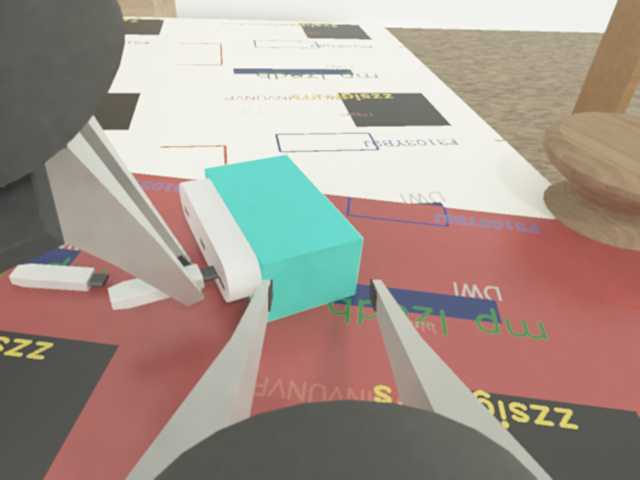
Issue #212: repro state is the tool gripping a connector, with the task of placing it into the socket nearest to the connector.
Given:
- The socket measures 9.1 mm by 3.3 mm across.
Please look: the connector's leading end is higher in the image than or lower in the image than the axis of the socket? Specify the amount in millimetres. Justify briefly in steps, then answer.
Tip at (215, 271), socket at (221, 283)
Gap along the axis ≈ 1.5 mm
Pushed straight in, it lands at (219, 270)
Its miss has a component of 12.5 px up in the image
Scale that way ≈ 2.23 px/mm
Offset = 12.5 / 2.23 = 5.6 mm
So: 5.6 mm higher
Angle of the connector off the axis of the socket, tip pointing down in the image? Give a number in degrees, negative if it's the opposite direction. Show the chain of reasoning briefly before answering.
Tip at (215, 271)
30 mm back along its center line: (146, 289)
If it were straight, that would be at (146, 289)
The difference has a component of 0.0 px down in the image
At about 2.37 px/mm, that's 0.0 / 2.37 = 0.0 mm
Its back end leans asin(0.0 / 30) = 0° that way
So: 0
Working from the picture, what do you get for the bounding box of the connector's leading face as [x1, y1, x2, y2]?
[213, 265, 218, 278]
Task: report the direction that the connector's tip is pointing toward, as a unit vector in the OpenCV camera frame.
[0.89, -0.23, 0.39]
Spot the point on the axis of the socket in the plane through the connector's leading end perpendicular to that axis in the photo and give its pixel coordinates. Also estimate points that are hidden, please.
(218, 284)
